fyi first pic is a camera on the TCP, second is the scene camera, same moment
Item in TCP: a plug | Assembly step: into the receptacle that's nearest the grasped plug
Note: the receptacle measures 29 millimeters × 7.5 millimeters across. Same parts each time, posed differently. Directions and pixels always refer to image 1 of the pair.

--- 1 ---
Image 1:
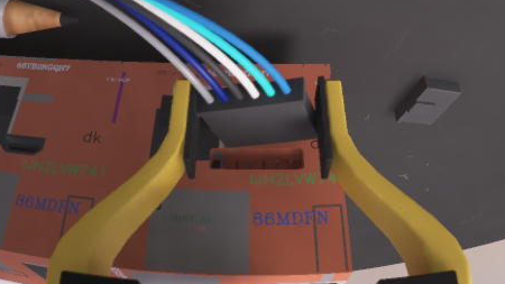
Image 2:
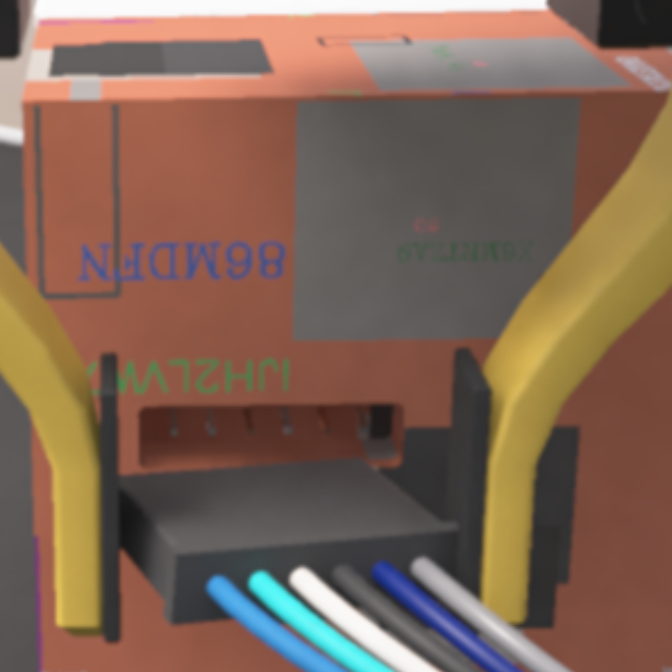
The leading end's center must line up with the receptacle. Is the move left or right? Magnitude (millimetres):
left, 4.4 mm

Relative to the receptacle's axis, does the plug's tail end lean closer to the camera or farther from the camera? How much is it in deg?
0°

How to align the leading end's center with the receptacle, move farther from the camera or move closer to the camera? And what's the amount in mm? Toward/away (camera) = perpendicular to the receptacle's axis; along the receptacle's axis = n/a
closer, 1.5 mm

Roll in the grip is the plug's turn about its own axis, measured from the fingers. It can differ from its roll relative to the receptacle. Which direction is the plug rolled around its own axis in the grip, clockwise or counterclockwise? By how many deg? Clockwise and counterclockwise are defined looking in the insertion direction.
clockwise, 4°

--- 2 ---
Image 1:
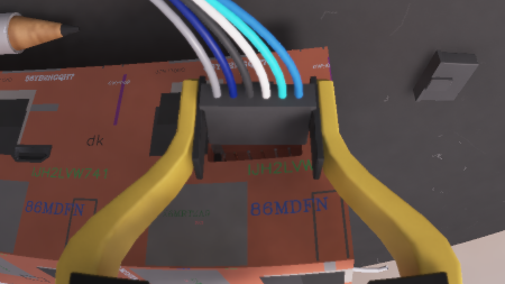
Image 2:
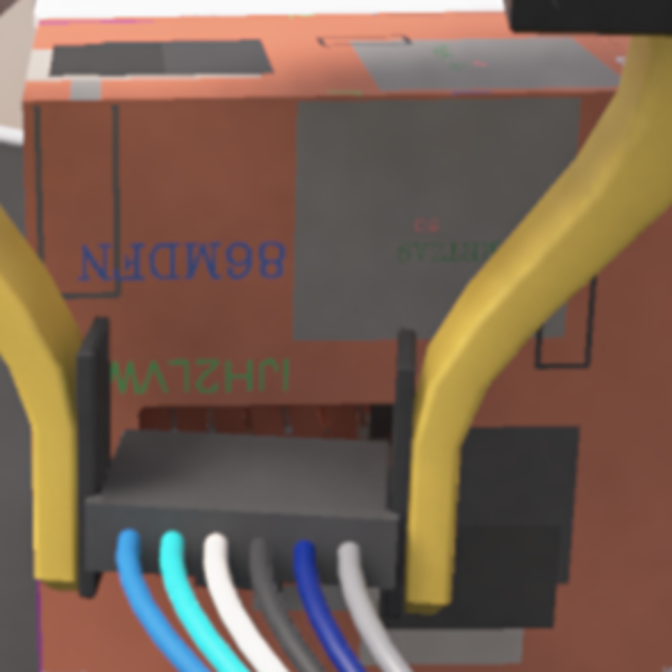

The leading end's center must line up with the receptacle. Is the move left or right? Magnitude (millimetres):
left, 2.2 mm

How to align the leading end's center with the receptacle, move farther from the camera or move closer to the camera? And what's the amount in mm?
farther, 0.7 mm

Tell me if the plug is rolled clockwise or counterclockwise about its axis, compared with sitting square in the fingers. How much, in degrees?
0°

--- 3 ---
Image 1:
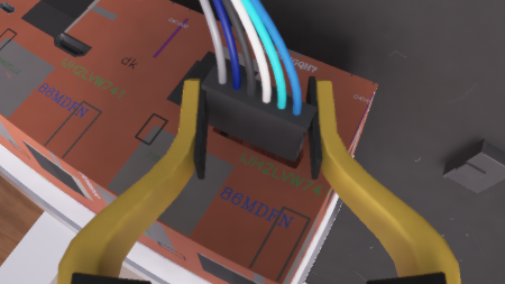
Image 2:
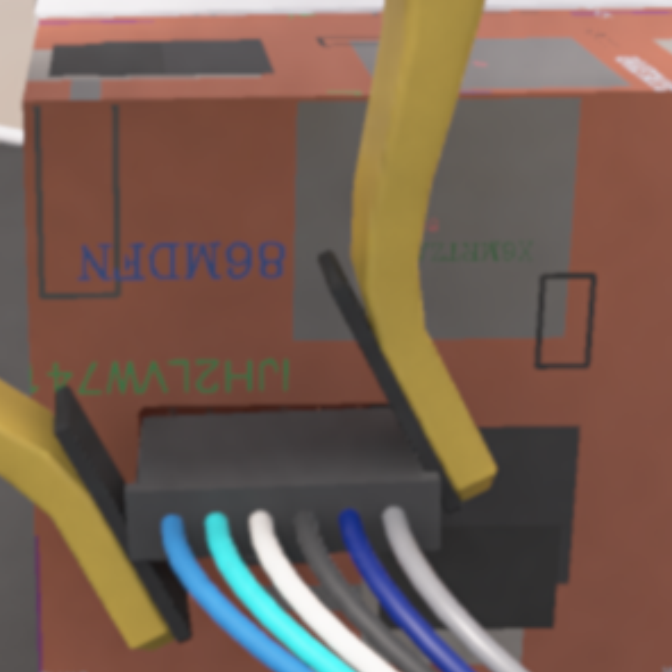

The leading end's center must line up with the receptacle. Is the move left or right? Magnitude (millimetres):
right, 1.2 mm

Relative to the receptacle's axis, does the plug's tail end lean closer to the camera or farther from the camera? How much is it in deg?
closer, 1°

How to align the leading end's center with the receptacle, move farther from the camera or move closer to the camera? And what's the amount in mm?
farther, 2.2 mm

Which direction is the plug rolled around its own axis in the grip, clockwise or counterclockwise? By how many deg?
clockwise, 25°

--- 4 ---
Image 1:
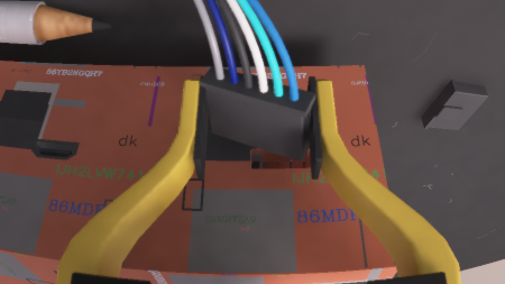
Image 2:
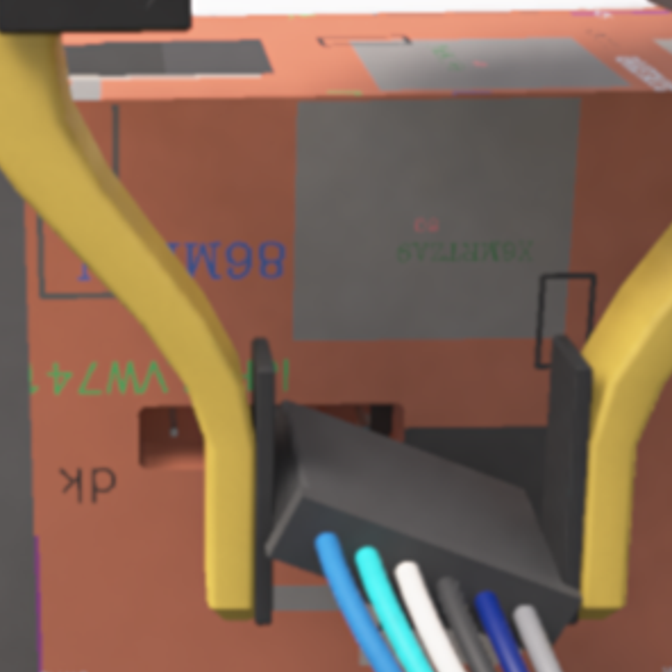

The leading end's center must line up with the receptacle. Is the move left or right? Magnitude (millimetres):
right, 11.4 mm

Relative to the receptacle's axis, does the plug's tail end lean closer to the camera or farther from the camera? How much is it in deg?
farther, 7°

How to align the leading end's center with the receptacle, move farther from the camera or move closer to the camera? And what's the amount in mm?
farther, 1.6 mm

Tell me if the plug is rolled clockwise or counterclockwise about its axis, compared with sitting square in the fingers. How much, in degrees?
clockwise, 25°

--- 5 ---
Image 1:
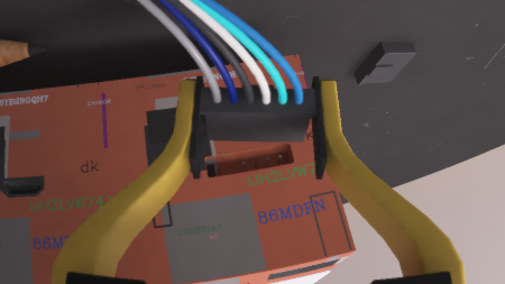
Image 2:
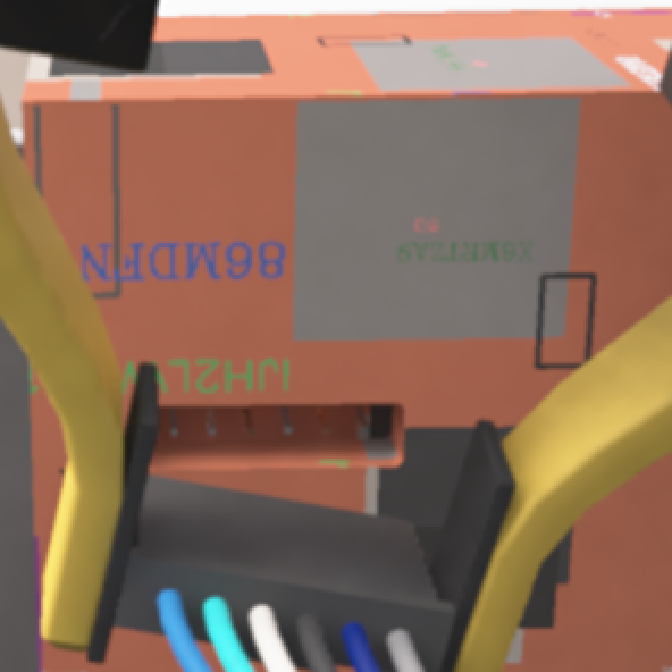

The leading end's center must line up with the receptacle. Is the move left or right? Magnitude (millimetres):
left, 1.6 mm

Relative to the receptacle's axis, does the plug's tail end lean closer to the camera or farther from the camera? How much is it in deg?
0°

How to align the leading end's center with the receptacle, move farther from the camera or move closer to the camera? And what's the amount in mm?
closer, 1.7 mm

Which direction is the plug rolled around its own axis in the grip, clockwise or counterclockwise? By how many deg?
0°

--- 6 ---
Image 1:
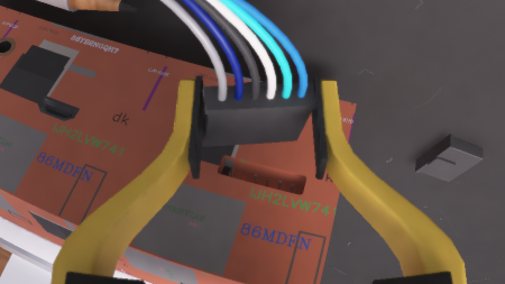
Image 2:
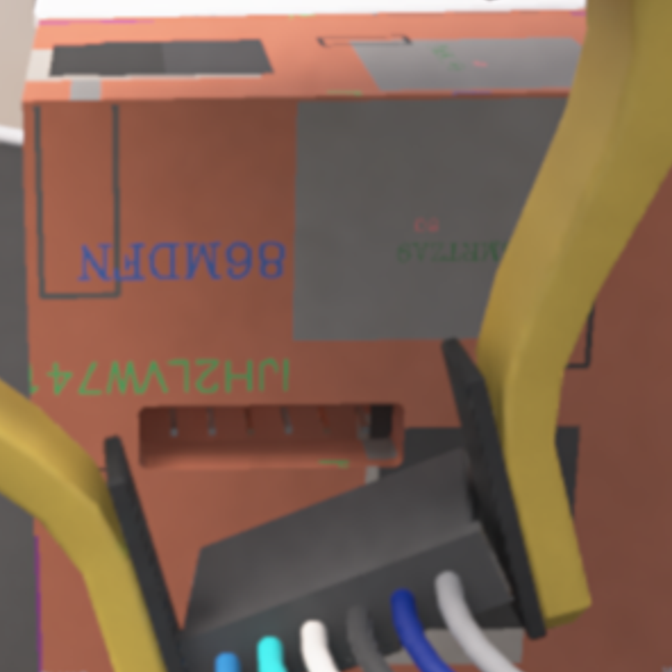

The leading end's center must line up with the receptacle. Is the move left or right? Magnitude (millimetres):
right, 5.0 mm

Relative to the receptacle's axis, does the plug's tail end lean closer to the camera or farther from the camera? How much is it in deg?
closer, 1°

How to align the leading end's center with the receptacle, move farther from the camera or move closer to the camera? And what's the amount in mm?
closer, 1.0 mm

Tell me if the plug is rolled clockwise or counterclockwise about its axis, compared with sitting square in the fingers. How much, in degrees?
counterclockwise, 10°
